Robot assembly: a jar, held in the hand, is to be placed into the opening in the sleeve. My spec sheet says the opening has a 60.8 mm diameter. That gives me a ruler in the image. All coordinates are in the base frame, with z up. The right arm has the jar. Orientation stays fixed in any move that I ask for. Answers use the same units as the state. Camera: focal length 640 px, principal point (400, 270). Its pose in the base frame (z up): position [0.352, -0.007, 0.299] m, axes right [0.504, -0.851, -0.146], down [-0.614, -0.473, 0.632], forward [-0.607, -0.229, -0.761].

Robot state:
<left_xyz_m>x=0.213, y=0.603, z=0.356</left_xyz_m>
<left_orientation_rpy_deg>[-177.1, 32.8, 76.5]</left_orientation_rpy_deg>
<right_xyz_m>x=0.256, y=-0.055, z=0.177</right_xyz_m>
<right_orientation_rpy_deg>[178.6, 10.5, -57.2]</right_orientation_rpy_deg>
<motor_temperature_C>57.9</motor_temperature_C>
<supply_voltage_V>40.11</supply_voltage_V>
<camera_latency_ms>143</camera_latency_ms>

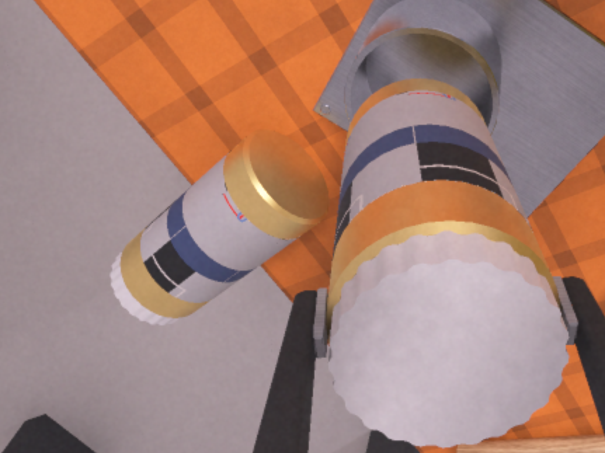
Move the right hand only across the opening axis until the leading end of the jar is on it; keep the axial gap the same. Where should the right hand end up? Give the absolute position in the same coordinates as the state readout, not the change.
x=0.259, y=-0.051, z=0.177
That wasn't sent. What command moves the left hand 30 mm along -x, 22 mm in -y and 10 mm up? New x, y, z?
x=0.183, y=0.581, z=0.366
